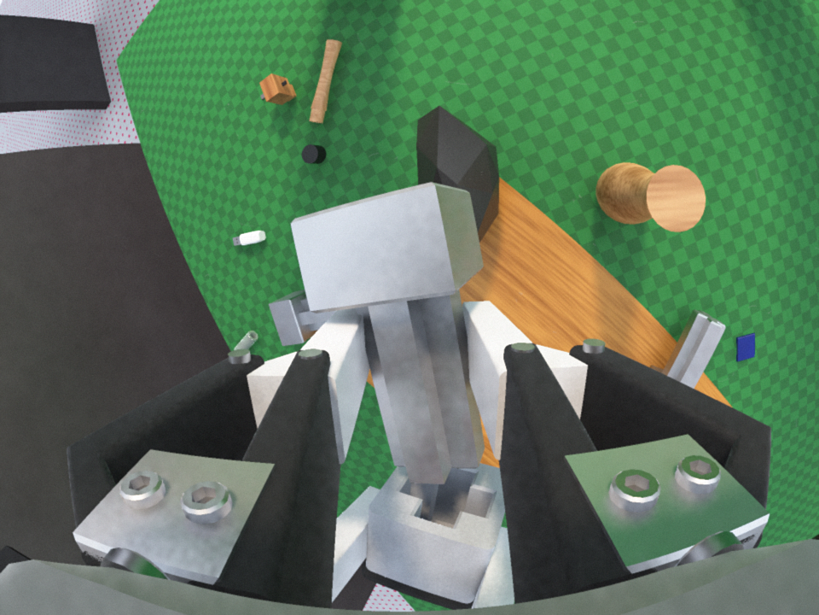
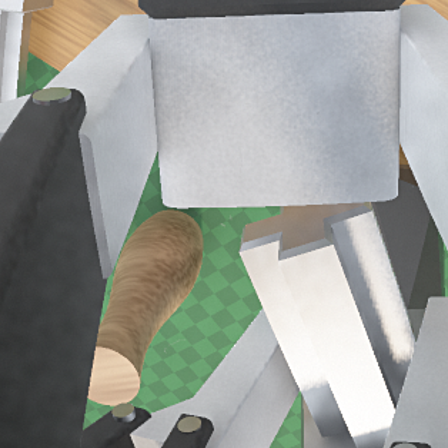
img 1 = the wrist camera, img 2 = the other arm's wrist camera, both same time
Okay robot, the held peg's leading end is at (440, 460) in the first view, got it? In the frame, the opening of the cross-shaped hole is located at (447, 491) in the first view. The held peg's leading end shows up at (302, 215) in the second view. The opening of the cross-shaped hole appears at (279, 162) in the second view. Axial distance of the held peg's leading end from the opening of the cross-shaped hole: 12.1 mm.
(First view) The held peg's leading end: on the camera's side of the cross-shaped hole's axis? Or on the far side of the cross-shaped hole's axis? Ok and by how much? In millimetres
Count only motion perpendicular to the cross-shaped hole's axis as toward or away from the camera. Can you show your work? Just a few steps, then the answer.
The first view: tip at (440, 460), cross-shaped hole at (447, 491)
The second view: tip at (302, 215), cross-shaped hole at (279, 162)
Let g be the gap along the axis, d the offset away from the first view's camera, and s the offset to the right in the first view
s ≈ -4.3 mm
In the first view it looks 9.7 mm out along the axis: 0.74 g + 0.67 d + 0.01 s = 9.7
In the second view it looks 11.2 mm out along the axis: 0.93 g - 0.35 d - 0.07 s = 11.2
Solving: g = 12.1 mm, d = 1.1 mm
Answer: far side, 1.1 mm

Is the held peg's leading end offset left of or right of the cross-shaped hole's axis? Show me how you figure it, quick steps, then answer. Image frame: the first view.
Tip at (440, 460), cross-shaped hole at (447, 491)
Gap along the axis ≈ 12.1 mm
Pushed straight in, it lands at (435, 487)
Its miss has a component of 12.7 px left
Scale that way ≈ 2.93 px/mm
Offset = 12.7 / 2.93 = 4.3 mm
Answer: left

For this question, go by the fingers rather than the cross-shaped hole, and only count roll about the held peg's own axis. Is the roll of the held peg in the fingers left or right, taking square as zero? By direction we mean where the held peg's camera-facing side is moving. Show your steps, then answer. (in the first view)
Across its tip, its midline runs from (404, 459) to (478, 460)
Square in the fingers, that would run from (401, 466) to (478, 453)
So it's rolled about 20° left
Answer: left

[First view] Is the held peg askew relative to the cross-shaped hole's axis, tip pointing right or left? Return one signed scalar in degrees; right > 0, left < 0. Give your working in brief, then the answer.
Tip at (440, 460)
50 mm back along its center line: (410, 312)
If it were straight, that would be at (463, 314)
The difference has a component of 53.7 px left
At about 3.56 px/mm, that's 53.7 / 3.56 = 15.1 mm
Its back end leans asin(15.1 / 50) = 18° that way, so its tip points right
Answer: 18

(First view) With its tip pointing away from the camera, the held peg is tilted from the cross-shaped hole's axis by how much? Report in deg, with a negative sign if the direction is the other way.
-3

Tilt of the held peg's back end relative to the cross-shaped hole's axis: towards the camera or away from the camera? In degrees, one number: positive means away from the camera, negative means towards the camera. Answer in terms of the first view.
3
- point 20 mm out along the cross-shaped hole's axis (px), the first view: (456, 445)
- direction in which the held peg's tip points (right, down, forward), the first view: [0.20, 0.96, 0.18]
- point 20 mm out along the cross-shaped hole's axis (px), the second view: (281, 250)
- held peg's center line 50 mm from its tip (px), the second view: (369, 389)
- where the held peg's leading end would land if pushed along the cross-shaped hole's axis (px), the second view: (301, 161)
